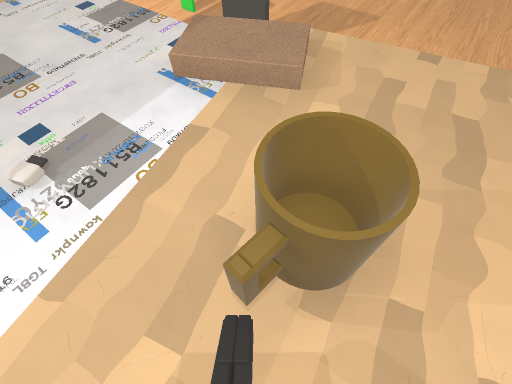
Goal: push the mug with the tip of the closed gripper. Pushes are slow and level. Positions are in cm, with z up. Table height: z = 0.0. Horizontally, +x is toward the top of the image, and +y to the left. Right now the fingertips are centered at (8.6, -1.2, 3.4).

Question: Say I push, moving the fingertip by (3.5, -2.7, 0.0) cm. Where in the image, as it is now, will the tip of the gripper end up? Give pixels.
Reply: (291, 255)

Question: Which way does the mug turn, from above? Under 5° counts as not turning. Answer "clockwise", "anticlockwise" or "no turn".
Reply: no turn

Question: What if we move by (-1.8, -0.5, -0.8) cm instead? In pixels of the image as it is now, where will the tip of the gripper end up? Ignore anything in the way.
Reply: (249, 377)
